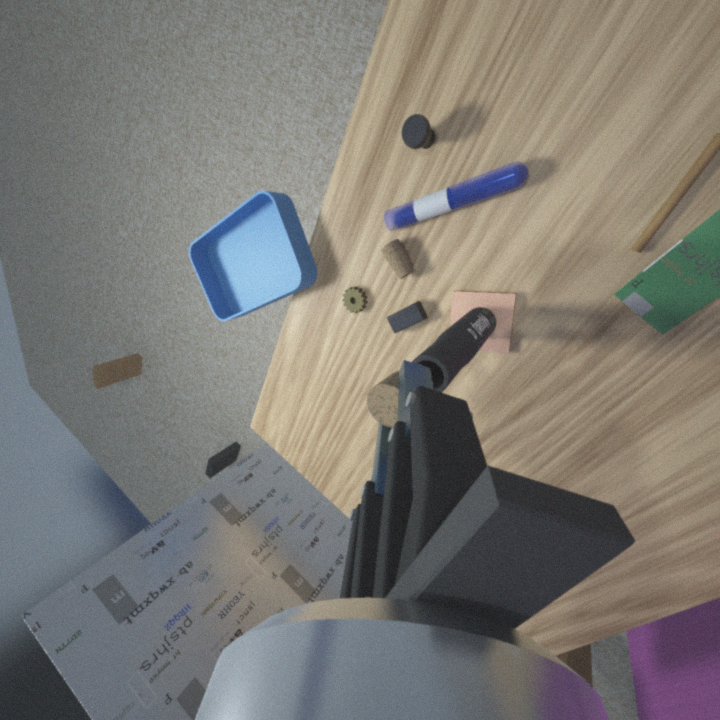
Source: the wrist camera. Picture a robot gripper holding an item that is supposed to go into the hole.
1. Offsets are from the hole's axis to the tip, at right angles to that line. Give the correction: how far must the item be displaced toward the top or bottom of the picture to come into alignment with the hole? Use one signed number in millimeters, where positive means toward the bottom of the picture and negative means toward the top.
+12 mm
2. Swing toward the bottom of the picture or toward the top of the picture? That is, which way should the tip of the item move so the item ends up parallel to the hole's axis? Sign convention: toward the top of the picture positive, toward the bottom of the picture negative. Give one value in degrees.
0
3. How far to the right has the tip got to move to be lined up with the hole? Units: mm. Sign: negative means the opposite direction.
-4
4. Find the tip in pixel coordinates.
(417, 377)
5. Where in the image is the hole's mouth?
(427, 375)
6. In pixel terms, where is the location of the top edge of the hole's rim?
(429, 360)
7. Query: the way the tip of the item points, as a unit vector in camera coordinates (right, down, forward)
[0.50, -0.33, 0.80]
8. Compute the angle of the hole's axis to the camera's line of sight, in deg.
30
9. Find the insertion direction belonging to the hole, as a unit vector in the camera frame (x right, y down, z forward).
[0.50, -0.33, 0.80]
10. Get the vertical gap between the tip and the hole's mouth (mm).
30
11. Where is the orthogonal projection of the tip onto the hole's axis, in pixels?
(408, 395)
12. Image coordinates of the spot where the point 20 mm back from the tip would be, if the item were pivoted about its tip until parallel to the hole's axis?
(400, 393)
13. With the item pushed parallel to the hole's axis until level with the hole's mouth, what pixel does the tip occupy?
(436, 359)
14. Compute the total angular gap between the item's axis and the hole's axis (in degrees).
0
